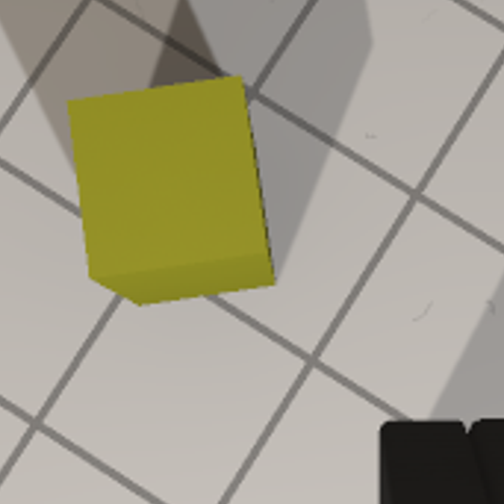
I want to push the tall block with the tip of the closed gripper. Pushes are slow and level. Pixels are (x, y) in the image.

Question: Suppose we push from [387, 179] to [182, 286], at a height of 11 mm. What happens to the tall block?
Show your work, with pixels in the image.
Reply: In the image, it goes mostly left.
The center of mass is at [184, 204]. Projected to the push's height, it's at [193, 219].
The push's line passes below the center of mass.
Pushing left, below the center of mass, turns it clockwise.
Answer: It slides, and turns clockwise by about 55° (seen from above).
